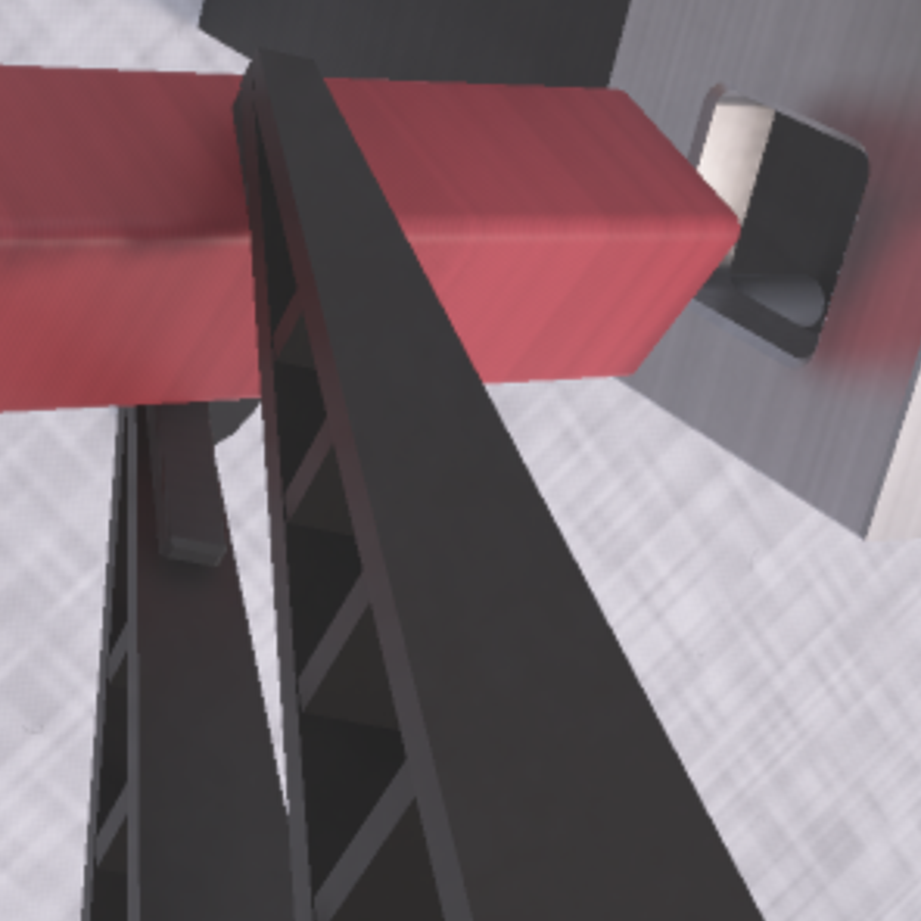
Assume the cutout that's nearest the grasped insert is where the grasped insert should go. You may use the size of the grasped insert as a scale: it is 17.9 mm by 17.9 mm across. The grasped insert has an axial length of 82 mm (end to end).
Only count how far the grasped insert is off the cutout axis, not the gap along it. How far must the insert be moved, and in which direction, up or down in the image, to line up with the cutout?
1.1 mm up
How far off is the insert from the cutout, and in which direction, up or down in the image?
1.1 mm down
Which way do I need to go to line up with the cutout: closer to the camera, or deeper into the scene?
Closer to the camera.
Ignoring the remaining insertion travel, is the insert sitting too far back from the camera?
Yes.
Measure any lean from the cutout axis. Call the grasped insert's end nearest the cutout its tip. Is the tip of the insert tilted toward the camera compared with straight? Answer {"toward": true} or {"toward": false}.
{"toward": false}
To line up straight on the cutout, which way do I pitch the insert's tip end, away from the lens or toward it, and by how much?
Toward the lens, 8.8°
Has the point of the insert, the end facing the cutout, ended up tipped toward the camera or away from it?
Away from it
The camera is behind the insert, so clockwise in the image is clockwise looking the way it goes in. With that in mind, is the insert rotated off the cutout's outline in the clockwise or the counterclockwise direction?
It's rotated off in the clockwise direction.
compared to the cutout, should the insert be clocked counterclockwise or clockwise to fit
counterclockwise
